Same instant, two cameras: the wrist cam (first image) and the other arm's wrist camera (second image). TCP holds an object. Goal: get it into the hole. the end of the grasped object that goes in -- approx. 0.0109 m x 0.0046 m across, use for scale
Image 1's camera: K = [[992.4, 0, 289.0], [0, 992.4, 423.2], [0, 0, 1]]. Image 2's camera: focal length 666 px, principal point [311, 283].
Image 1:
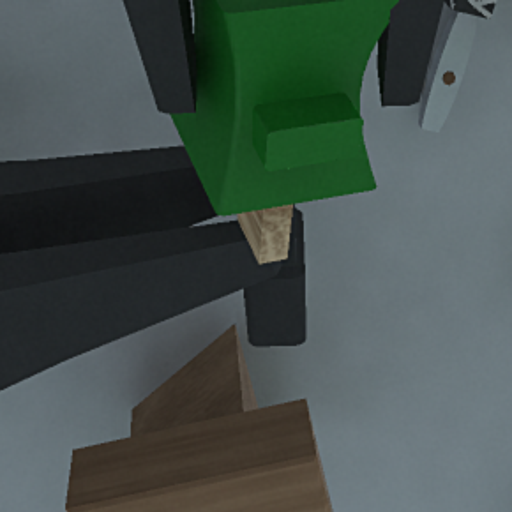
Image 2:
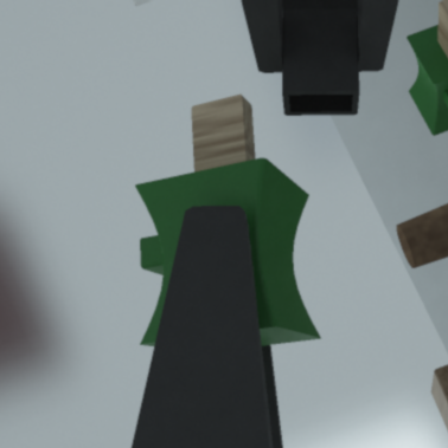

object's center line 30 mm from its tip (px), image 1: [274, 70]
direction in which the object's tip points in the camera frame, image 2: [-0.08, -0.98, 0.19]
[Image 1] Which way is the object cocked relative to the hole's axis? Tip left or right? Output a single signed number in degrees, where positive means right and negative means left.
-6
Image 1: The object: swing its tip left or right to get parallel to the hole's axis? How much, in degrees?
right, 6°
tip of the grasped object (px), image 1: [261, 239]
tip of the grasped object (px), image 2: [221, 104]
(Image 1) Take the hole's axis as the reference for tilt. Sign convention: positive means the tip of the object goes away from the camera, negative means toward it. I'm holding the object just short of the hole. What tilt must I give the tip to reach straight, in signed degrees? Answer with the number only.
4
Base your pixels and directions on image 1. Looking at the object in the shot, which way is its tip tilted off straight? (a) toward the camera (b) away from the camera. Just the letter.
a
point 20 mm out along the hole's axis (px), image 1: [262, 57]
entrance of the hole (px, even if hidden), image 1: [268, 158]
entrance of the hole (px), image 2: [320, 103]
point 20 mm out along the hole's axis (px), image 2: [321, 195]
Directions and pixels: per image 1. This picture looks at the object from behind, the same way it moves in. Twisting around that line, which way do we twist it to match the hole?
Clockwise.
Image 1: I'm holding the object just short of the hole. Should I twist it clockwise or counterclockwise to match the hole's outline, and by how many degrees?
Clockwise, 19 degrees.
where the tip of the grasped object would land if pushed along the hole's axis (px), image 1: [261, 243]
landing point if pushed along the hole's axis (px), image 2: [221, 101]
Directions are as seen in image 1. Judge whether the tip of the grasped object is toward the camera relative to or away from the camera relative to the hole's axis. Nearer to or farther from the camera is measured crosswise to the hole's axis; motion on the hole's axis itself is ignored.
toward
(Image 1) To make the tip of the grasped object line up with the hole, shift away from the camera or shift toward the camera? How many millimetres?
away, 19.5 mm
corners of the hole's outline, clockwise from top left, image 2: [288, 94], [353, 94], [351, 111], [290, 112]
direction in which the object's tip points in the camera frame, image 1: [-0.08, 0.61, 0.79]
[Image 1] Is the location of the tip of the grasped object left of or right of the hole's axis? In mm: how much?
left, 1.9 mm
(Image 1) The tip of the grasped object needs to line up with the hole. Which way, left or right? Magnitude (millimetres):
right, 1.9 mm
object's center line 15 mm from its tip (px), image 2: [225, 176]
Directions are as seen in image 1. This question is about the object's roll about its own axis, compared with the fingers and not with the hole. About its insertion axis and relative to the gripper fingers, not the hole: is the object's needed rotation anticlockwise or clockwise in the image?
clockwise
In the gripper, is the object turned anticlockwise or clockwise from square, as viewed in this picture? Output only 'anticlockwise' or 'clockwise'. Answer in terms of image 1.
anticlockwise
